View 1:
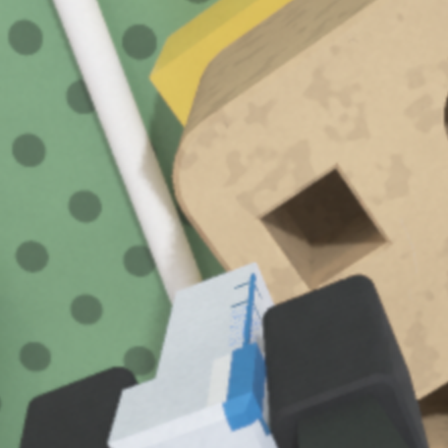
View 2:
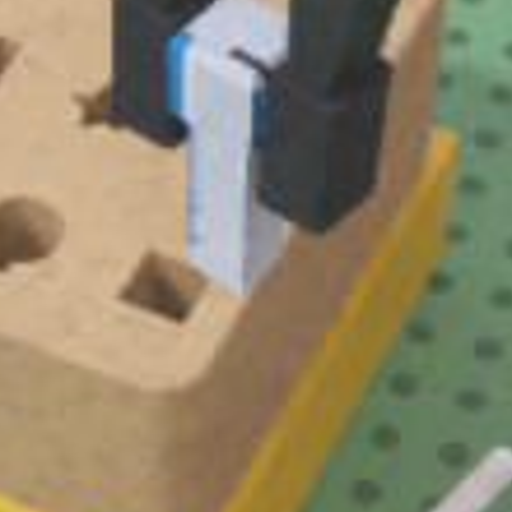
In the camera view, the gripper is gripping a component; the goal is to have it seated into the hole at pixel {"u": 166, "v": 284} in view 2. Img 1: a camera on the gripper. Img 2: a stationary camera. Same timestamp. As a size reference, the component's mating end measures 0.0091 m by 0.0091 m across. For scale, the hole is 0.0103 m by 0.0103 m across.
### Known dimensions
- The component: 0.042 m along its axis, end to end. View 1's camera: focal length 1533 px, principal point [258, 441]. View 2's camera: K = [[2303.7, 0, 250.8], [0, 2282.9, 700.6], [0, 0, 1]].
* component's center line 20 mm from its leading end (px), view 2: [239, 158]
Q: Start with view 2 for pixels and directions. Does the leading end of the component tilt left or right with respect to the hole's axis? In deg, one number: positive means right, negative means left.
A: 0
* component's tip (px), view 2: [236, 261]
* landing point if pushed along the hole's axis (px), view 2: [235, 316]
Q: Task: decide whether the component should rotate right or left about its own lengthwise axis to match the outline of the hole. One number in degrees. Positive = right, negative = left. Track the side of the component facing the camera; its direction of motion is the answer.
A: 13
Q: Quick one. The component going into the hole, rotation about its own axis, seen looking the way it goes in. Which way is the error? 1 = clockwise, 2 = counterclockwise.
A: 1
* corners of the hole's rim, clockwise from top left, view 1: [258, 220], [336, 168], [387, 243], [310, 292]
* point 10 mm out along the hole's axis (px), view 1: [323, 259]
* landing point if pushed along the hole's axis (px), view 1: [237, 278]
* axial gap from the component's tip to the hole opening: 11.7 mm
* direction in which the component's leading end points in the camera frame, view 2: [-0.02, 0.50, 0.87]
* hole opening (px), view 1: [323, 231]
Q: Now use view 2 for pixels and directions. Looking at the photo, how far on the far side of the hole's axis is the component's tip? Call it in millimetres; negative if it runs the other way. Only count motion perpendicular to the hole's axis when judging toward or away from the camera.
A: -5.6
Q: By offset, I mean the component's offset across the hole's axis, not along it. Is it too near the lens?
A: Yes
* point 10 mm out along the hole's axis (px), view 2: [166, 237]
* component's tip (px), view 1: [232, 314]
